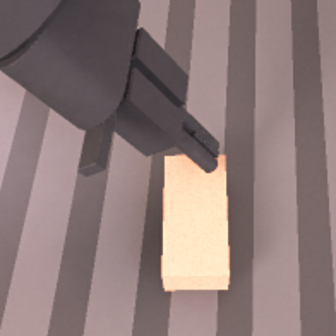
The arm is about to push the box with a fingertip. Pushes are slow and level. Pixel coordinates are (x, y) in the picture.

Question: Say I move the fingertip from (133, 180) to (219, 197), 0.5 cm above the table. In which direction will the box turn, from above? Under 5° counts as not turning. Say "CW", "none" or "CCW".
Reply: CW
